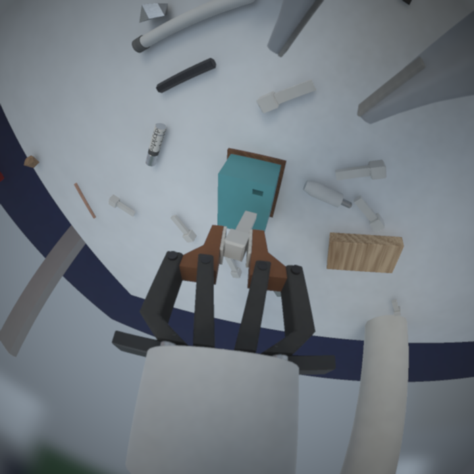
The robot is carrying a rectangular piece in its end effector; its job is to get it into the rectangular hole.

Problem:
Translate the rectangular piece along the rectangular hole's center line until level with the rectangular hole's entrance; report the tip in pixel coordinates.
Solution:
[260, 188]
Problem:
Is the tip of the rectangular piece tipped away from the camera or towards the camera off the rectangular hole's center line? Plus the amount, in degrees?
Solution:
15 degrees away
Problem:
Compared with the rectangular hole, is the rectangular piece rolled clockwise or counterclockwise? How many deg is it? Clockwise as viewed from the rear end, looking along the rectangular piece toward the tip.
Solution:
Hard to tell from this view: probably between 14 degrees clockwise and 15 degrees counterclockwise. I'd look again from closer, or from another side.
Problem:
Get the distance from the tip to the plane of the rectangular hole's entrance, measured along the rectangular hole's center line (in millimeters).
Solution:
27.6
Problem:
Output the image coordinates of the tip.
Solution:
[250, 215]
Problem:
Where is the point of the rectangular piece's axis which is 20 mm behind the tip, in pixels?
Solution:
[242, 231]
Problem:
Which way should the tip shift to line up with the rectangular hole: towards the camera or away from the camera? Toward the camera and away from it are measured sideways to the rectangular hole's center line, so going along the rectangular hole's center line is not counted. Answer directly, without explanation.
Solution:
away
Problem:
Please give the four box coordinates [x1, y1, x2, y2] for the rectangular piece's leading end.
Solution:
[244, 210, 257, 219]
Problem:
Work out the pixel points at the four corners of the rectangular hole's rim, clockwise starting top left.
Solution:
[252, 188], [263, 191], [262, 196], [251, 193]
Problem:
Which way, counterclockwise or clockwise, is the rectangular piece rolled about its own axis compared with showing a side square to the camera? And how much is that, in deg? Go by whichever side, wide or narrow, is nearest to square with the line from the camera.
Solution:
Can't tell exactly from this view: probably between 0 degrees and 30 degrees counterclockwise. A closer look or another angle would help.
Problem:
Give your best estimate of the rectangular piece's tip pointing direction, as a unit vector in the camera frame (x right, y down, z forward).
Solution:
[0.26, -0.53, 0.81]
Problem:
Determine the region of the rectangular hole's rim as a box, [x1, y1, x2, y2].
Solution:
[251, 188, 263, 196]
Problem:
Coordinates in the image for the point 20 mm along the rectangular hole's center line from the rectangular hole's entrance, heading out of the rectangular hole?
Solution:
[250, 211]
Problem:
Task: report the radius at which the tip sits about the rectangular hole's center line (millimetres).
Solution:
4.2
